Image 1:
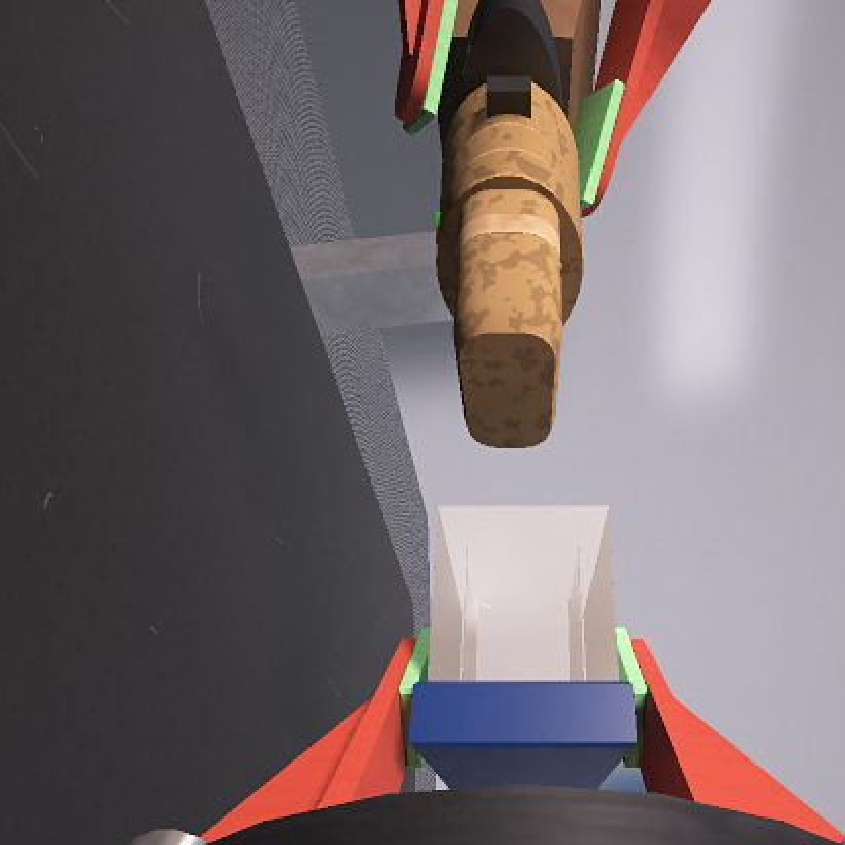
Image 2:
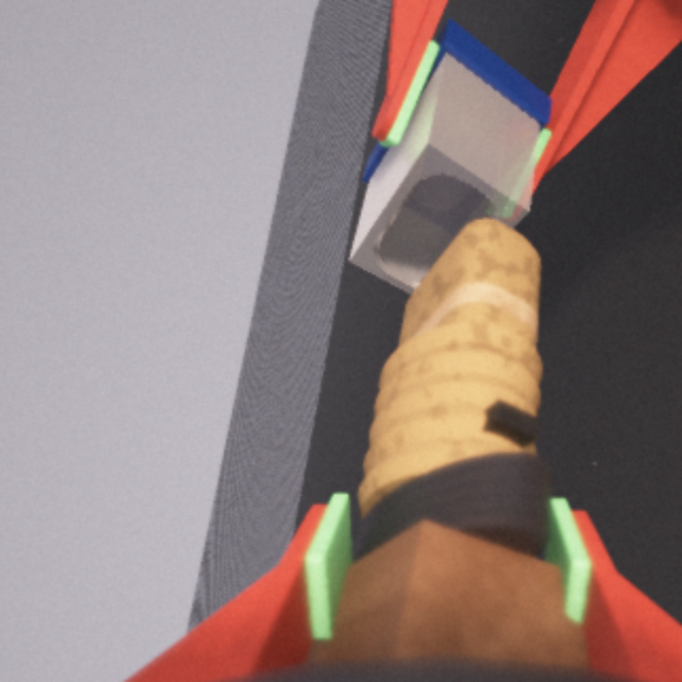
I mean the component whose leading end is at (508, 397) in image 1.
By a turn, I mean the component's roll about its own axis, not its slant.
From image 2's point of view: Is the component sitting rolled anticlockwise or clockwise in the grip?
Clockwise
